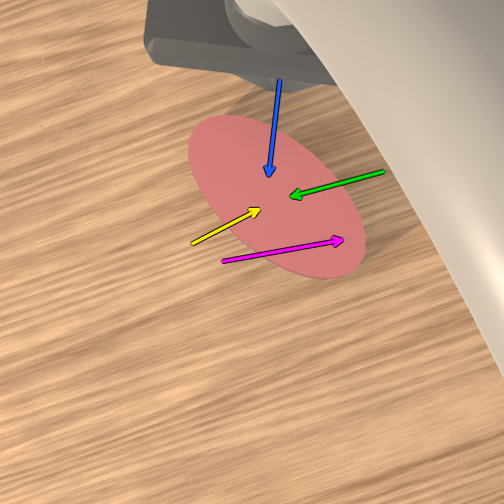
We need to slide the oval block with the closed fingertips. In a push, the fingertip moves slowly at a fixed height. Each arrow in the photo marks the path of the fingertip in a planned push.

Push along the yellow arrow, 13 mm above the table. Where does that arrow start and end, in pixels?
From (192, 243) to (258, 209)

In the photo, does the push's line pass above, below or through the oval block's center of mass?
Through it

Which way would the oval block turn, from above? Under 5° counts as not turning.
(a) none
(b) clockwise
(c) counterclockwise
a
